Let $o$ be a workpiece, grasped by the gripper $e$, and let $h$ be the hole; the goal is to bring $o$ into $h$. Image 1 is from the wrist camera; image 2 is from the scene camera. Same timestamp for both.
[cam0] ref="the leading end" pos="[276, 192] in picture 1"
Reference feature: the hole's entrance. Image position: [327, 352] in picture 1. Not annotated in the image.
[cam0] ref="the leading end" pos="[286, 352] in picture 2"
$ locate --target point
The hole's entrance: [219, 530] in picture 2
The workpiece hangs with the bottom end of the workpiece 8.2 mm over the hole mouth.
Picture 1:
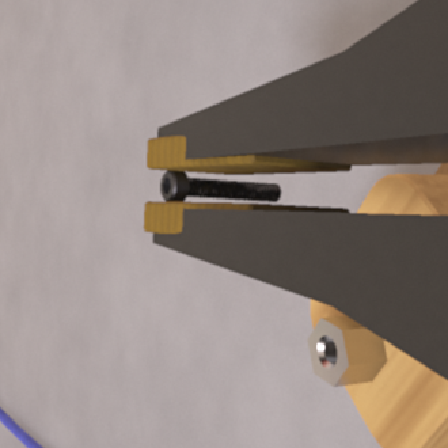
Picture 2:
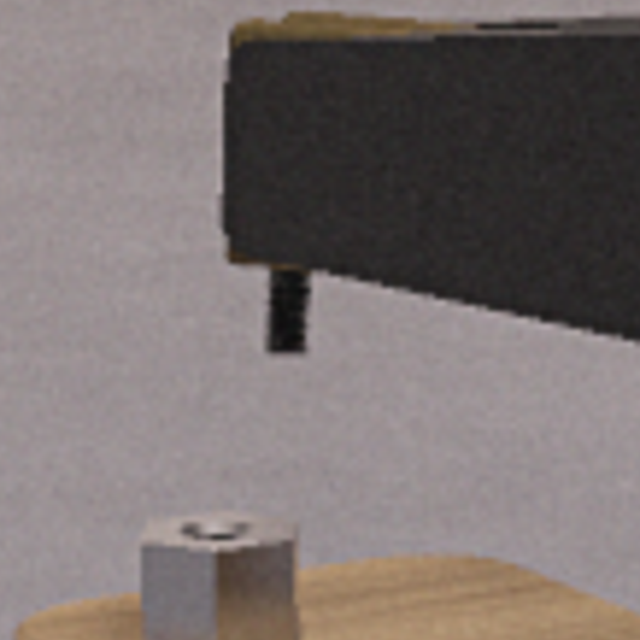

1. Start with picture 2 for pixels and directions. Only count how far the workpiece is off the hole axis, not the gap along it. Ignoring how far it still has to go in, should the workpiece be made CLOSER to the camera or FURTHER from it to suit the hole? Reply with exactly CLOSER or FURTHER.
CLOSER
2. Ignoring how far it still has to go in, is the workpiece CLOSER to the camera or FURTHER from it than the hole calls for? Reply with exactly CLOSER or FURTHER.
FURTHER
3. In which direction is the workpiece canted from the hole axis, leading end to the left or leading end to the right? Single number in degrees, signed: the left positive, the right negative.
3
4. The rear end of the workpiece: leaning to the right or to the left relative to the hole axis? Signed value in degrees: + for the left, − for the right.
-3
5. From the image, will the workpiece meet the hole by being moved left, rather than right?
Yes
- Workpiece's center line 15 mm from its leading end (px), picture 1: [215, 189]
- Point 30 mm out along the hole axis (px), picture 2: [206, 165]
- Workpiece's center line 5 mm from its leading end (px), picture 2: [288, 296]
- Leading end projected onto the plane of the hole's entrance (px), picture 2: [289, 443]
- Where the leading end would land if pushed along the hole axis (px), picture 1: [308, 192]
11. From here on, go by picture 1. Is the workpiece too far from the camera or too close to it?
Too far from the camera, by 2.6 mm.
